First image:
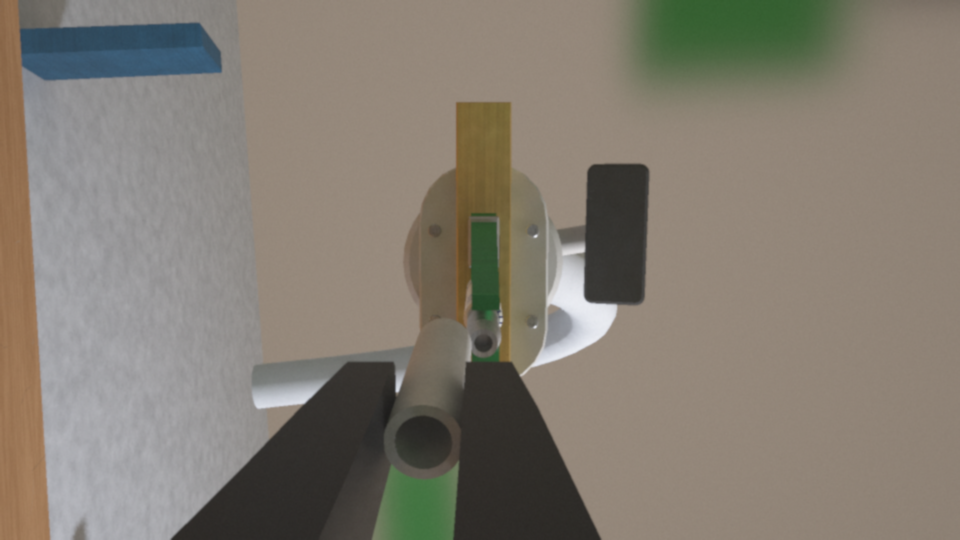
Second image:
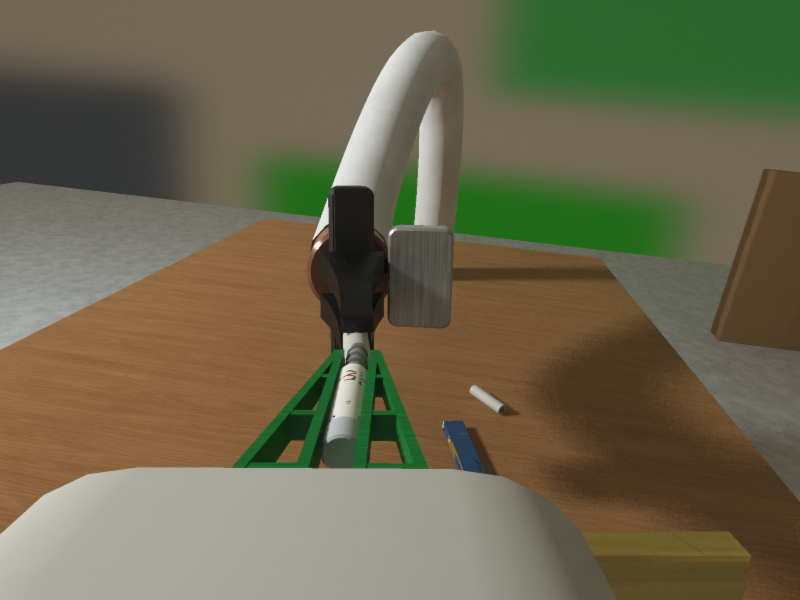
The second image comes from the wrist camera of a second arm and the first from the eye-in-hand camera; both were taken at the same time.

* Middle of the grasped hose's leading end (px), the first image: x=444, y=344
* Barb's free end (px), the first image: x=483, y=343
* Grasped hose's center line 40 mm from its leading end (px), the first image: x=425, y=434
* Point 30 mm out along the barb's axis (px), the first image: x=484, y=388
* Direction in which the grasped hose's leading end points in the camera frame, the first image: [0.01, -0.20, 0.98]
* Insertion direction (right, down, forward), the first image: [0.00, -0.12, 0.99]
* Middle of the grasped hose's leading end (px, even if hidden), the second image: x=358, y=369
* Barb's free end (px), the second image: x=358, y=350
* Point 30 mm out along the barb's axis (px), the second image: x=362, y=326
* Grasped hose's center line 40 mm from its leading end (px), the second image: x=355, y=337
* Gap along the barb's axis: 0.5 mm
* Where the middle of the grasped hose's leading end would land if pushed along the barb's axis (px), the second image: x=358, y=370
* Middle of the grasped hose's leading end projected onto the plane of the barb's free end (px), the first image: x=444, y=343
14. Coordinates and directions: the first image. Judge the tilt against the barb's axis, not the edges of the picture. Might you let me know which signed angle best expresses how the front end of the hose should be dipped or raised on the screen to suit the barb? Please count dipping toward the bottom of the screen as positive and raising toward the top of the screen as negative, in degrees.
+5°
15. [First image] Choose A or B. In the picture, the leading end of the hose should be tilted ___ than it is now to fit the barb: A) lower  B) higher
A
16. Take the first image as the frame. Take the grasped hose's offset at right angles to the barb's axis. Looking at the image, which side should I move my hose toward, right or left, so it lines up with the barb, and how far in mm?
Right, 7.8 mm
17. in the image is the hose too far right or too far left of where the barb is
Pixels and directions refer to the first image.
too far left
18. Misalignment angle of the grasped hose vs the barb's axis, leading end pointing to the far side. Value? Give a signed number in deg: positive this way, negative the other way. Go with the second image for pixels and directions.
-1
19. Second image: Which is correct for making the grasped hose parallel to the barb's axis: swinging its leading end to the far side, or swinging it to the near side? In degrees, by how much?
Far side, 1 deg
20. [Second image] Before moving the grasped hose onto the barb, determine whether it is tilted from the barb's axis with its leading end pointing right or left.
Right
